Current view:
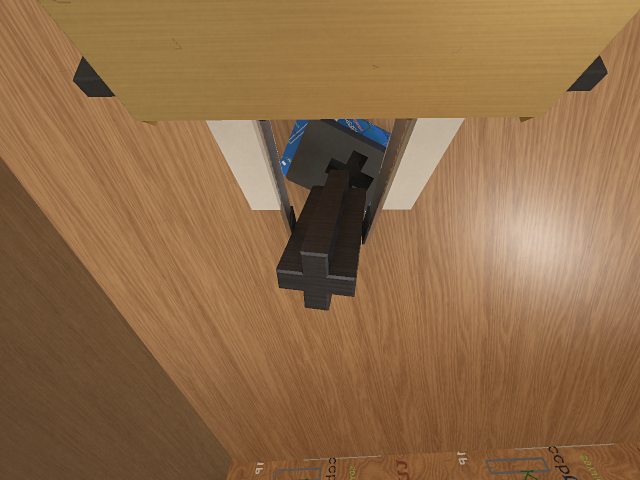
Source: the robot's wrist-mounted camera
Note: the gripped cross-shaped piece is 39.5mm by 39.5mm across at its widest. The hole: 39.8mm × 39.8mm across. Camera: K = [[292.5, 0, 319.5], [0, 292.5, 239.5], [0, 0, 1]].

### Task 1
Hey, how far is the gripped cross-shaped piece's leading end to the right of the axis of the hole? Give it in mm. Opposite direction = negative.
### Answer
-8
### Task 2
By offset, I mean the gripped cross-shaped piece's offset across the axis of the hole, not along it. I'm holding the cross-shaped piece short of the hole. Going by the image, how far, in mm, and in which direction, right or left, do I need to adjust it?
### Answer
8 mm, right
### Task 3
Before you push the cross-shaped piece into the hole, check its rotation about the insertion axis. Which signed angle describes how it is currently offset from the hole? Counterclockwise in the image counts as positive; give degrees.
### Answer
+26°
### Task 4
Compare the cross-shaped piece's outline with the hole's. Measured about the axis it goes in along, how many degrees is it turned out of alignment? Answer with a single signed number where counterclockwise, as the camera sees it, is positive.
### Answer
+26 degrees
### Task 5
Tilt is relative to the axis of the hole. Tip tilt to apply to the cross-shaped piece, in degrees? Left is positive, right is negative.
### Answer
+8°
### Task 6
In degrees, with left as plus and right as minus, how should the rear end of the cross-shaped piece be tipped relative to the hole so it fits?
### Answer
-8°
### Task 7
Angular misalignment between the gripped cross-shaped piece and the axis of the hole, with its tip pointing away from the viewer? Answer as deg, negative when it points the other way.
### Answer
-7
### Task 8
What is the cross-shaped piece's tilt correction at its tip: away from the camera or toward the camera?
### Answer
The tip needs 7° away from the camera.
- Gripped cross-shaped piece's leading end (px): (339, 194)
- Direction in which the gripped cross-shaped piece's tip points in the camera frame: [0.18, -0.60, 0.78]
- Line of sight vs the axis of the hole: 18°
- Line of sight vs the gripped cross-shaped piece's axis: 29°
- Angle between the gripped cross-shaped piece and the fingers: 59°
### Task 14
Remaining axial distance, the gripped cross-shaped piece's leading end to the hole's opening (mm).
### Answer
Can't tell exactly at this size: probably 12 to 39 mm. A closer look would help.
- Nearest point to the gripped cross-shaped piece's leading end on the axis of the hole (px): (350, 189)
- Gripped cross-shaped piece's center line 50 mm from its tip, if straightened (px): (339, 224)
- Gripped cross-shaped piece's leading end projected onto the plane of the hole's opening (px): (339, 179)
